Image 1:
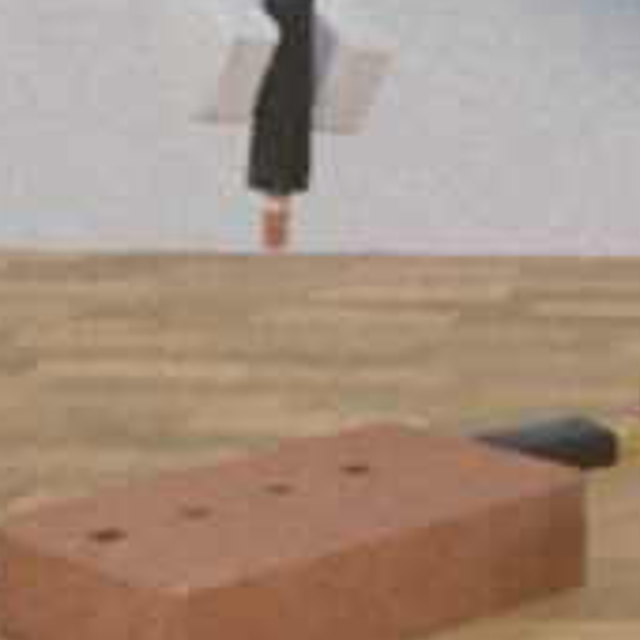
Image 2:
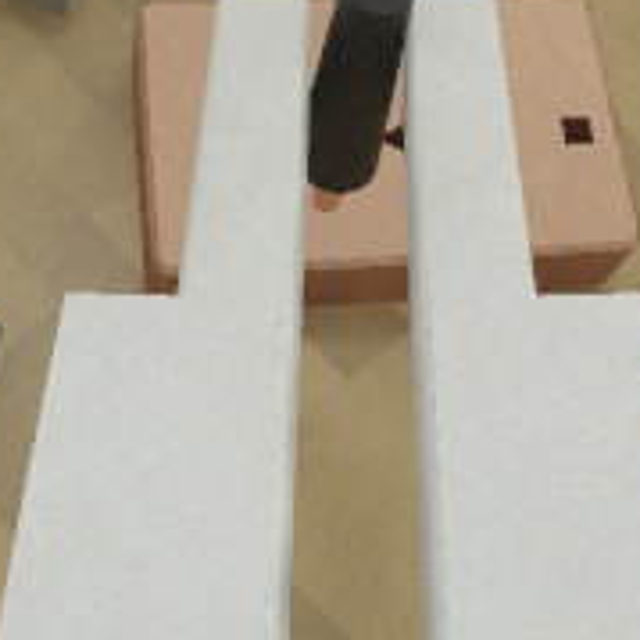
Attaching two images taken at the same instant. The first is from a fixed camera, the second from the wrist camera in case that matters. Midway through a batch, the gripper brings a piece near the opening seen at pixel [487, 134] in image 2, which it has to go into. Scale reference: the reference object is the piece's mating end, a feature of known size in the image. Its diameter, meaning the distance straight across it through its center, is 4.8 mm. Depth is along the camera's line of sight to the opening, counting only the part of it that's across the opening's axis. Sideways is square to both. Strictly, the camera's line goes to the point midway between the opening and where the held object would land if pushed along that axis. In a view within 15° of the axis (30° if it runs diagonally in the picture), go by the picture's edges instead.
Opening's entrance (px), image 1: x=196, y=512
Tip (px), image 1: x=274, y=246
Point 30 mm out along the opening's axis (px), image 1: x=189, y=341
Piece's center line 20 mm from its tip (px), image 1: x=280, y=144
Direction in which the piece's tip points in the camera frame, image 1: [-0.07, 0.98, 0.20]
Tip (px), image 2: x=326, y=199
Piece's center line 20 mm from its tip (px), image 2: x=344, y=125
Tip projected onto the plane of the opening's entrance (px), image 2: x=292, y=286
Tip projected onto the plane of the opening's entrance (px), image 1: x=282, y=438

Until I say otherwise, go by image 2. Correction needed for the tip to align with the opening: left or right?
Right

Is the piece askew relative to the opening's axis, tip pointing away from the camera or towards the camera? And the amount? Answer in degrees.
6 degrees towards

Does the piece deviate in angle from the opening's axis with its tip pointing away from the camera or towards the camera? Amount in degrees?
6 degrees towards

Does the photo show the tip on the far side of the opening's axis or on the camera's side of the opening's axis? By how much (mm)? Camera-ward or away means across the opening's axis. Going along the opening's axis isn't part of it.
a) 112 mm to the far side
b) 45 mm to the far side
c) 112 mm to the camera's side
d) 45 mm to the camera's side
d

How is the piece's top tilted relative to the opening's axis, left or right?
Left

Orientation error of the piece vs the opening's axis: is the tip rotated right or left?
Right

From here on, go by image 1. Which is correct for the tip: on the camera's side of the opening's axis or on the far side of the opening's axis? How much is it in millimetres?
47 mm to the far side

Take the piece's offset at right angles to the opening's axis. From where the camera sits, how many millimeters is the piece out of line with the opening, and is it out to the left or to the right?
16 mm, to the right

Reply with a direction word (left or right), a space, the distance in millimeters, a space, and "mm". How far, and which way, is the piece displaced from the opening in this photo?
right 16 mm
